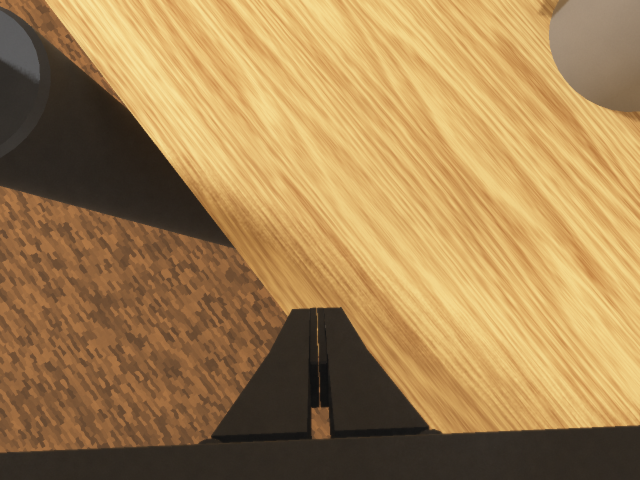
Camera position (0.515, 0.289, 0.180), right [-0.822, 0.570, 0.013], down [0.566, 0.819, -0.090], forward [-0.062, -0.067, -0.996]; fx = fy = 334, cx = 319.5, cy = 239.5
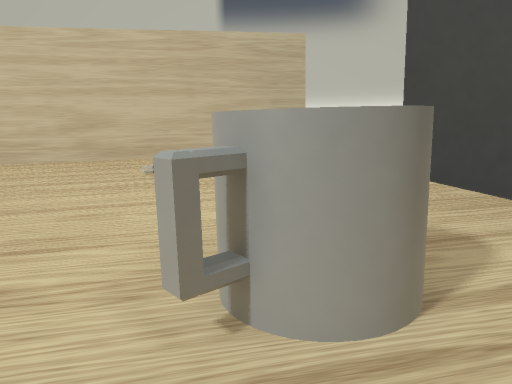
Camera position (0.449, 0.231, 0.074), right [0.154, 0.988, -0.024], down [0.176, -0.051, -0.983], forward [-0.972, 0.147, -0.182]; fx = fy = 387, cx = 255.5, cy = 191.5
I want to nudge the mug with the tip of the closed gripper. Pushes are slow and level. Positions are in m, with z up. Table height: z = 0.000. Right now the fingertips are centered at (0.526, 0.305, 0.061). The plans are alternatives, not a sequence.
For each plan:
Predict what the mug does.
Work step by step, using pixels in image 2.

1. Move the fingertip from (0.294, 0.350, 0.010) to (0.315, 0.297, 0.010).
Center of mass: (308, 220)
Path: (461, 255) to (375, 283)
Looking along the push, its line passes 0.027 m left of the center of mass.
Pushing on the left turns it clockwise.
Answer: It slides, and turns clockwise by about 25° (seen from above).

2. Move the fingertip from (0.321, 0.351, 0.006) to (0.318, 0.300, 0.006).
Center of mass: (308, 220)
Path: (509, 287) to (385, 294)
Looking along the push, its line passes 0.020 m left of the center of mass.
Pushing on the left turns it clockwise.
Answer: It slides, and turns clockwise by about 10° (seen from above).
